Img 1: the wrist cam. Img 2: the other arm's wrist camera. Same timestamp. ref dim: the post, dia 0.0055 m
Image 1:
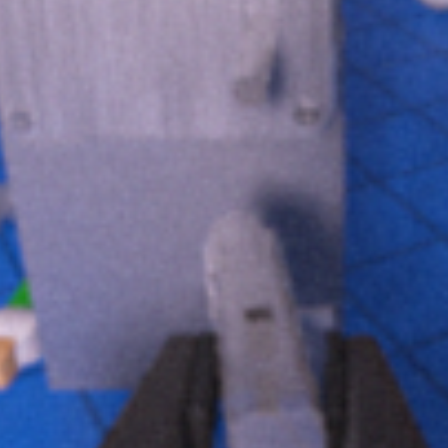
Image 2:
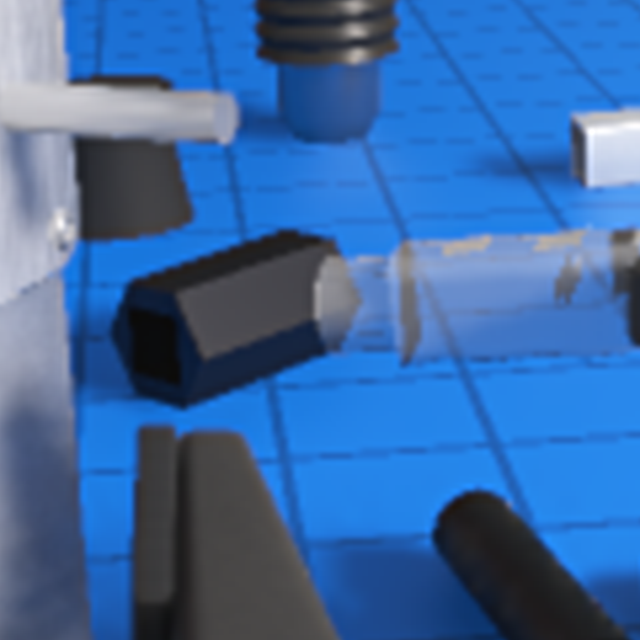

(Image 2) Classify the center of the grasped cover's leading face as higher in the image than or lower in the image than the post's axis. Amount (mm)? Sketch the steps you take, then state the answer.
Leading end at (327, 306), post at (225, 118)
Gap along the axis ≈ 11.7 mm
Pushed straight on, it lands at (229, 296)
Its miss has a component of 177.1 px down in the image
Scale that way ≈ 9.39 px/mm
Offset = 177.1 / 9.39 = 18.9 mm
Final answer: 18.9 mm lower

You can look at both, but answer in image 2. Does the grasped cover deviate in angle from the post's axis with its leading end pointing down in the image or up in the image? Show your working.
Leading end at (327, 306)
20 mm back along its center line: (515, 296)
If it were straight, that would be at (507, 324)
The difference has a component of 27.4 px up in the image
At about 9.85 px/mm, that's 27.4 / 9.85 = 2.8 mm
Its tail end leans asin(2.8 / 20) = 8° that way, so its leading end points down in the image
Final answer: down

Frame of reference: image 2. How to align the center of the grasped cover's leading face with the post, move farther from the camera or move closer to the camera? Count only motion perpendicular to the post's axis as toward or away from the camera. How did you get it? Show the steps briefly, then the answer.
Image 2: leading end at (327, 306), post at (225, 118)
Image 1: leading end at (238, 240), post at (249, 92)
Let g be the gap along the axis, d the offset away from image 2's camera, and s the offset downward in image 2
s ≈ 18.9 mm
In image 2 it looks 11.9 mm out along the axis: 0.89 g + 0.46 d - 0.02 s = 11.9
In image 1 it looks 2.5 mm across the axis (right is positive): 1.0 d - 0.09 s = 2.5
Solving: g = 11.6 mm, d = 4.2 mm
Final answer: closer

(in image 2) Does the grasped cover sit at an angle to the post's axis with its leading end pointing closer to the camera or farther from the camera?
closer
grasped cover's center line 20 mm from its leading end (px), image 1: (251, 307)
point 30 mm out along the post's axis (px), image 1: (231, 191)
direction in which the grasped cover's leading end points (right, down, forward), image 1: [-0.18, -0.46, 0.87]
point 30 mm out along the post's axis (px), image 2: (493, 134)
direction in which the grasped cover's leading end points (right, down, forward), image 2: [-0.94, 0.06, 0.33]
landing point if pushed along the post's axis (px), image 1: (244, 201)

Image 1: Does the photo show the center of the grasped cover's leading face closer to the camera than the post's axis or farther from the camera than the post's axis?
farther

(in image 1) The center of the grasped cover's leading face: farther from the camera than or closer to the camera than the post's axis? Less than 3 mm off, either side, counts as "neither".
farther
